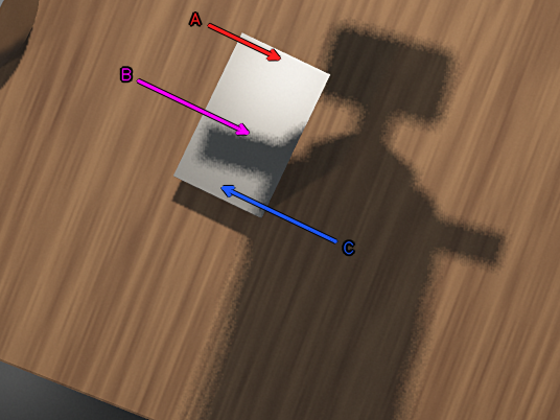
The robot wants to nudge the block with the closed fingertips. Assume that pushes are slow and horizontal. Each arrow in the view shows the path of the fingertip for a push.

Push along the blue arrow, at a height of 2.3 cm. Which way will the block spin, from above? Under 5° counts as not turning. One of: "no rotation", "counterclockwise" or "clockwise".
clockwise
